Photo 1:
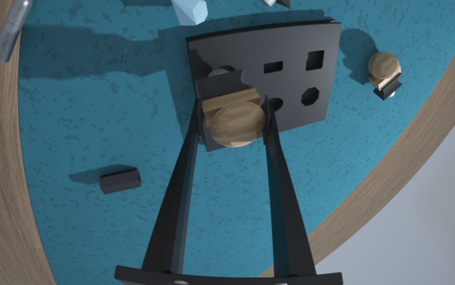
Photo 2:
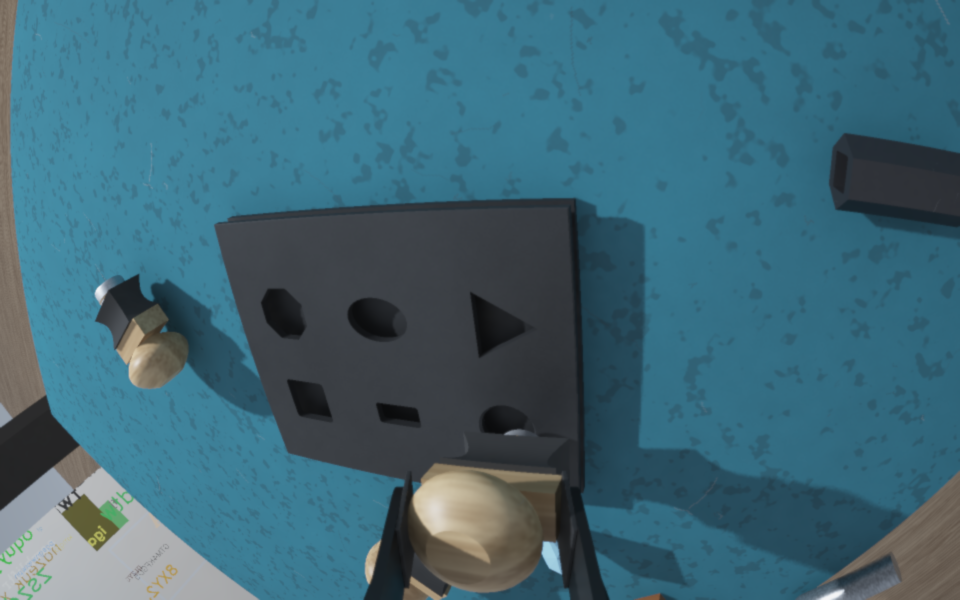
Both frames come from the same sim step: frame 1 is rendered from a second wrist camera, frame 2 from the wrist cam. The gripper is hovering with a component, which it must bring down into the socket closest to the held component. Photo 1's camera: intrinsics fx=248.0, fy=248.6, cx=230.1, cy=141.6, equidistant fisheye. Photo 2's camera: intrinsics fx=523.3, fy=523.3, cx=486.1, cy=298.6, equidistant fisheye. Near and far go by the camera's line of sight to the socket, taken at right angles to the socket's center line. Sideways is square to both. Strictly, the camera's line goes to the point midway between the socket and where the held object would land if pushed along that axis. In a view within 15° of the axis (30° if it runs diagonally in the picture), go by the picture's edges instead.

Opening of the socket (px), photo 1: (225, 76)
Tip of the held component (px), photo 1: (218, 77)
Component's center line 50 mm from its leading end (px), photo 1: (239, 127)
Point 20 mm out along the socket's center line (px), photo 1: (232, 88)
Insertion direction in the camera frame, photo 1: [-0.30, -0.64, 0.70]
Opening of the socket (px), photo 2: (507, 429)
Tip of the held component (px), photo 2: (523, 452)
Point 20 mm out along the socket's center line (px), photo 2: (488, 467)
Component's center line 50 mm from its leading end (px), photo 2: (470, 538)
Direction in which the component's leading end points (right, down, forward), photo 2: [0.33, -0.19, 0.93]
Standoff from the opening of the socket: 6.3 mm
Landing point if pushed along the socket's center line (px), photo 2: (527, 441)
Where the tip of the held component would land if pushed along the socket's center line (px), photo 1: (215, 74)
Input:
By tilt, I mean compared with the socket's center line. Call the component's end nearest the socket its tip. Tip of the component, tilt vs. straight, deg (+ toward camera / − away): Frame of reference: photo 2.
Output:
-13°
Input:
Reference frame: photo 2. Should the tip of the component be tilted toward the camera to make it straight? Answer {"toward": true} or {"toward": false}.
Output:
{"toward": true}
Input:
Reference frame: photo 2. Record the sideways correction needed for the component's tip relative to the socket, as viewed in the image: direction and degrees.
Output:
Left, 5°
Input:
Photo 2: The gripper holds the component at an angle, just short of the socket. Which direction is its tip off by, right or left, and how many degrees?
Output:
Right, 5 degrees
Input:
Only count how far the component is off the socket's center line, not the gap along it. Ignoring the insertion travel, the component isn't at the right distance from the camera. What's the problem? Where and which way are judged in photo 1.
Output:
It's too close to the camera.
